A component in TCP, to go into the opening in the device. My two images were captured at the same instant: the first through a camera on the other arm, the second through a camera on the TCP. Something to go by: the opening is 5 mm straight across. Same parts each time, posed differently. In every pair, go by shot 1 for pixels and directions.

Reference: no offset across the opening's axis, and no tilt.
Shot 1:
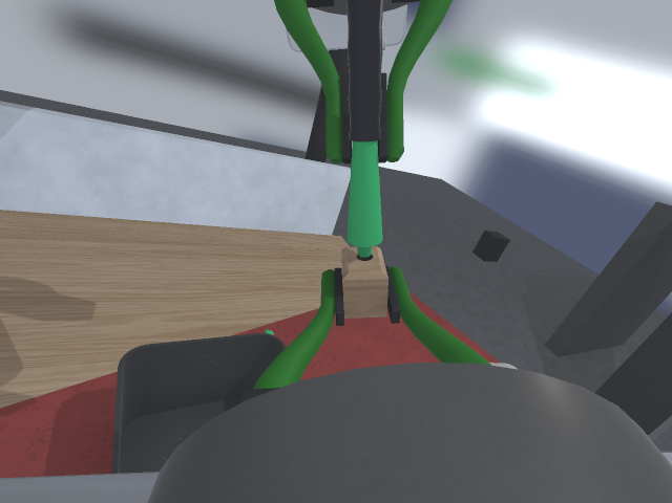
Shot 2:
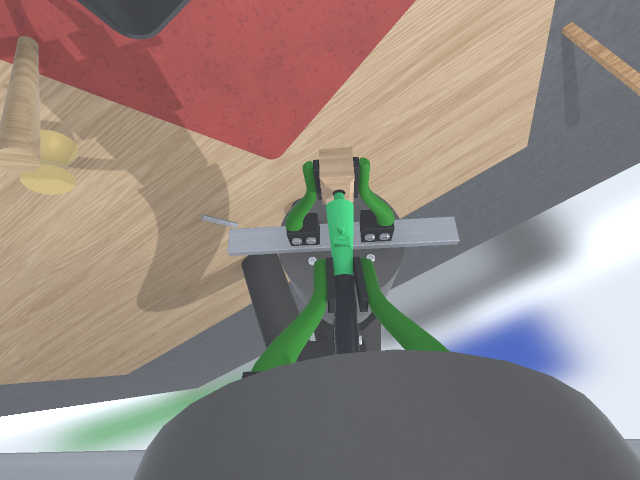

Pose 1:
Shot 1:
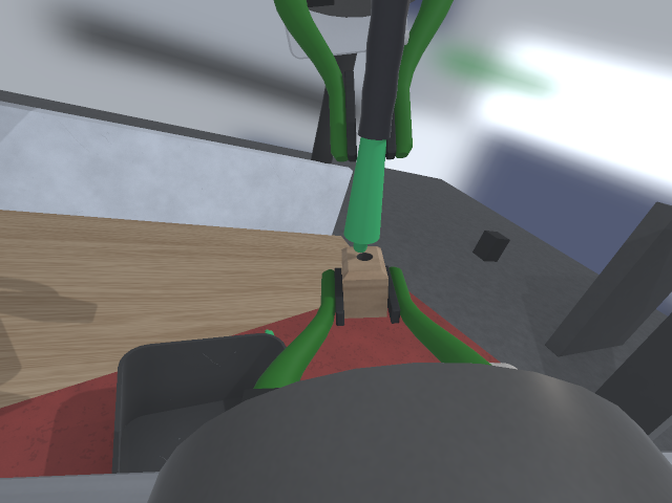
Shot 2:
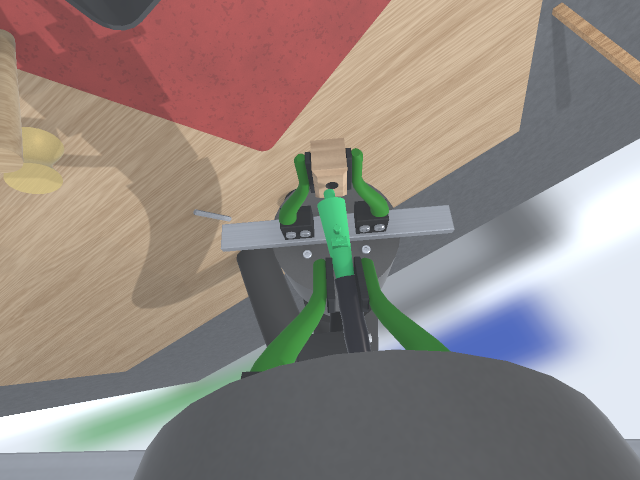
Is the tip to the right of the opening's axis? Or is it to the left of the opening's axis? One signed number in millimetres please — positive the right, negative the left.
-1.5
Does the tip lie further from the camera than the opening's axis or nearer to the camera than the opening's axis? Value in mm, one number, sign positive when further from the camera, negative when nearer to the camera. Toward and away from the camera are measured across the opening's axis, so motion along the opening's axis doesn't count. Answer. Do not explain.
0.1
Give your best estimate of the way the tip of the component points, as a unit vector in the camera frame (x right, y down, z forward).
[-0.06, 0.82, 0.57]

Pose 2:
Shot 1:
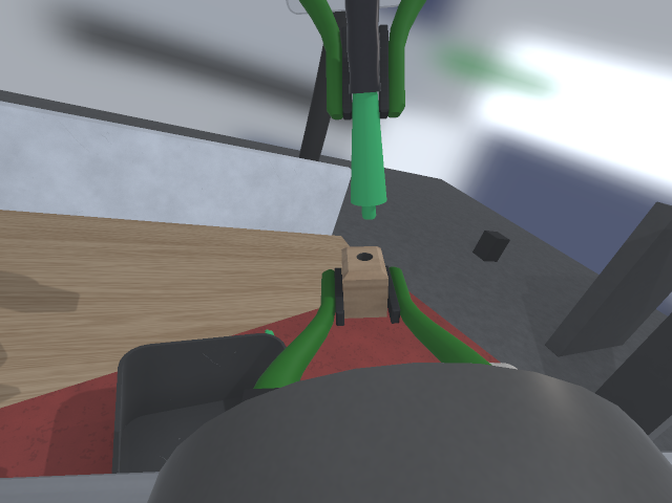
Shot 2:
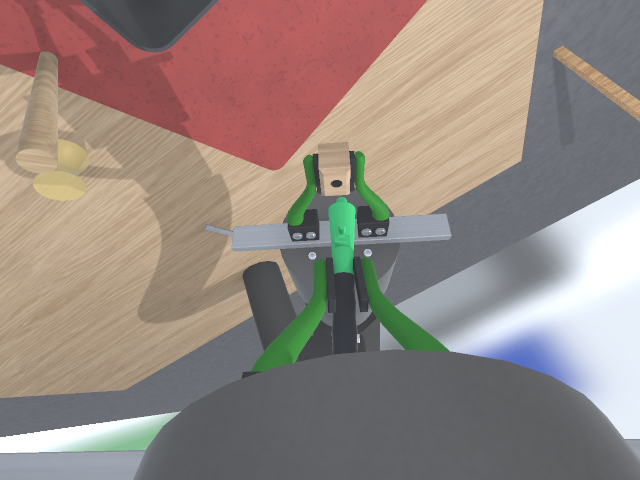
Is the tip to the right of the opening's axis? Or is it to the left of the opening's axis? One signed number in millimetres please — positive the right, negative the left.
1.3
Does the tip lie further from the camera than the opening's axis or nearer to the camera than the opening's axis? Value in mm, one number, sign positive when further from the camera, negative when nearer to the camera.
4.1
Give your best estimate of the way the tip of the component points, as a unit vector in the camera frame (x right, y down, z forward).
[0.07, 0.90, 0.44]

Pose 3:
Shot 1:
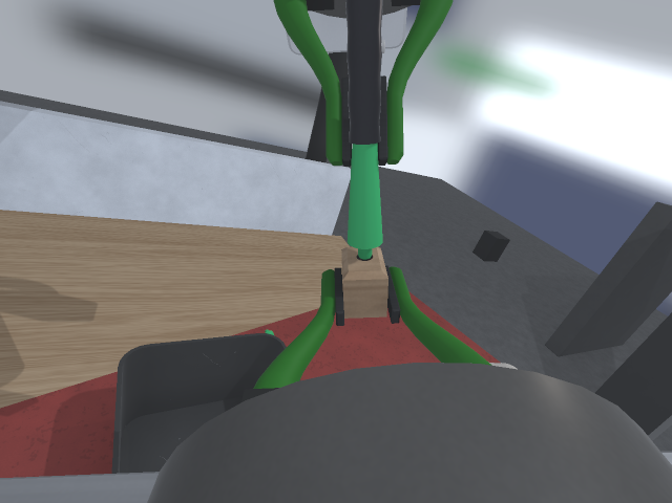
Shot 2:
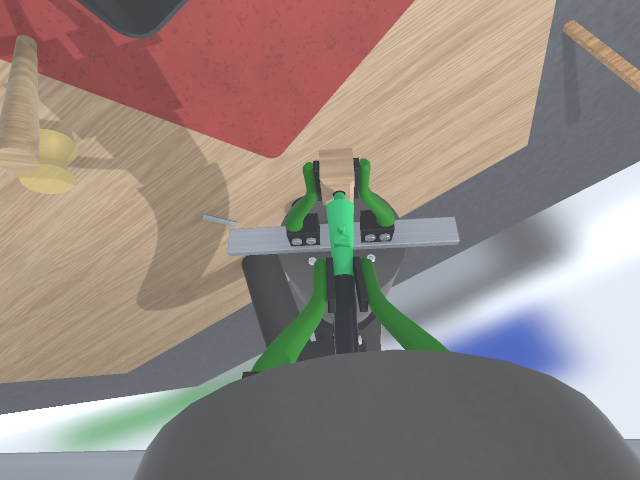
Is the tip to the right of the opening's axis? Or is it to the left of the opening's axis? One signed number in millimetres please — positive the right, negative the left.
0.1
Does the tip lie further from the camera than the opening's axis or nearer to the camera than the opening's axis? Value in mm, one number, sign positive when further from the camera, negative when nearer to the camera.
-0.1
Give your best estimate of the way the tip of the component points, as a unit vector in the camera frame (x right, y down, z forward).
[0.04, 0.87, 0.48]
